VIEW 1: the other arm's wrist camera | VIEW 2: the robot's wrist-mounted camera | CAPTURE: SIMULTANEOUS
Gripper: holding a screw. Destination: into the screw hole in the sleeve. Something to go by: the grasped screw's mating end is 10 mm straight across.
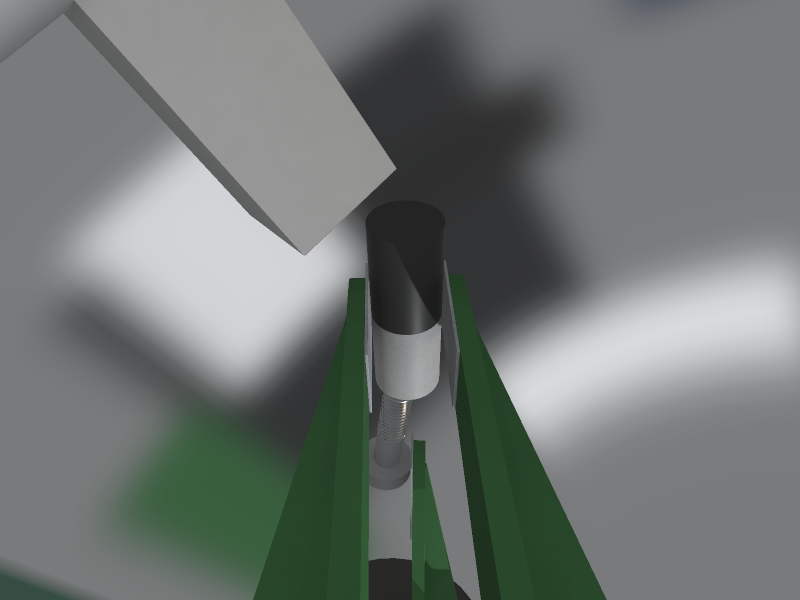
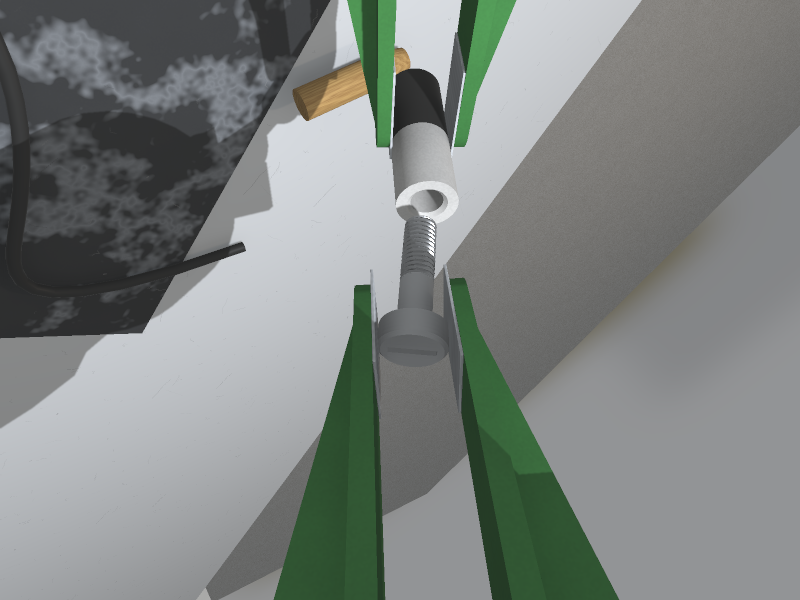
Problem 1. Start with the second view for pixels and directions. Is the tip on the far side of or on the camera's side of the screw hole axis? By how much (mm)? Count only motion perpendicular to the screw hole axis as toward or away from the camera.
far side, 1 mm

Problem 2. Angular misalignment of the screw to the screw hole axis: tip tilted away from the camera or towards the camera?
away

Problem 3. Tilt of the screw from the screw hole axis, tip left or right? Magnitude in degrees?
right, 8°

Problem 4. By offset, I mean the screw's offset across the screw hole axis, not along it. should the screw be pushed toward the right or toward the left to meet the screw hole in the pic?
toward the right

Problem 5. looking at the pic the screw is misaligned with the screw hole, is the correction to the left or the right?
to the right
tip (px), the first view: (399, 389)
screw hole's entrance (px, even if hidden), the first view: (407, 375)
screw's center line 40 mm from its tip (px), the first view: (386, 462)
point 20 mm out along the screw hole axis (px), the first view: (407, 415)
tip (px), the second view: (420, 225)
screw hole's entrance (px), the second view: (427, 204)
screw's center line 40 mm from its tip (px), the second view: (413, 338)
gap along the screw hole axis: 8 mm
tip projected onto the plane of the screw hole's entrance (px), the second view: (418, 206)
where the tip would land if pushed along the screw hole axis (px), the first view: (398, 373)

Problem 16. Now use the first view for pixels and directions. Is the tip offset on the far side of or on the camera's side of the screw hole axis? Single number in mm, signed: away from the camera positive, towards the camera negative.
1
